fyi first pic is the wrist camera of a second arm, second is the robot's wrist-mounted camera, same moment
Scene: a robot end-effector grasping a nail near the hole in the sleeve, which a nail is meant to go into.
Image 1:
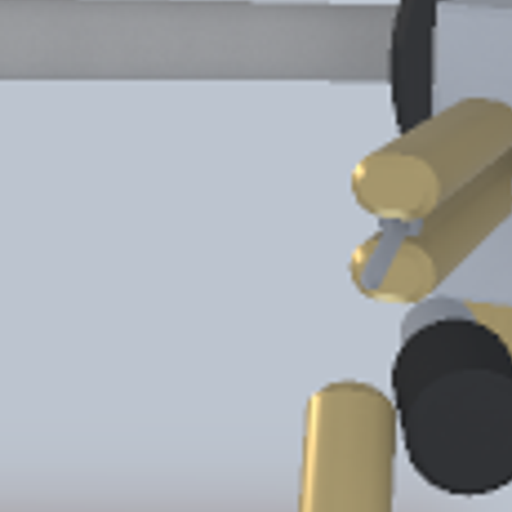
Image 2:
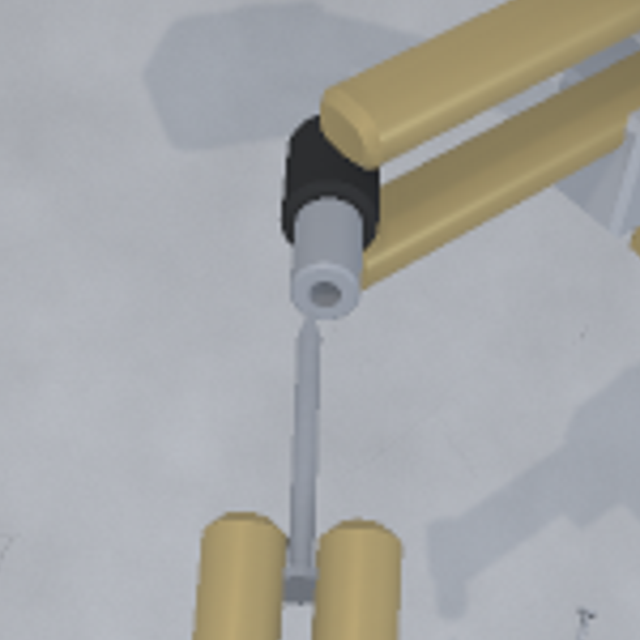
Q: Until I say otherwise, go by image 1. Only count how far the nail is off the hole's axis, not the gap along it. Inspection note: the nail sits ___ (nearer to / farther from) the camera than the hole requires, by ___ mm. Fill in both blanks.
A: Nearer to, 2.7 mm

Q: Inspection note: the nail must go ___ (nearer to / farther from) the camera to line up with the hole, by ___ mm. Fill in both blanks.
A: Farther from, 2.7 mm

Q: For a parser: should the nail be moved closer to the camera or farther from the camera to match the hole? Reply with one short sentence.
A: It should be moved farther from the camera.

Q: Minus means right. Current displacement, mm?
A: 5.1 mm

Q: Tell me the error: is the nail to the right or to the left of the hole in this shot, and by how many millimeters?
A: To the left, 5.1 millimeters

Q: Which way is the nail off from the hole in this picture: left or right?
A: left

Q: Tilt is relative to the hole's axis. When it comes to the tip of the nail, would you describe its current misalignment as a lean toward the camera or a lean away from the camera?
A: Toward

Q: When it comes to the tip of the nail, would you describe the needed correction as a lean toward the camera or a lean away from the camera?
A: Away

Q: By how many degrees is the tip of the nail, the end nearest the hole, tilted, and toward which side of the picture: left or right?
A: 10° to the left

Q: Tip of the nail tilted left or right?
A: Left

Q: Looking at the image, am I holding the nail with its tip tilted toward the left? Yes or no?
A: Yes
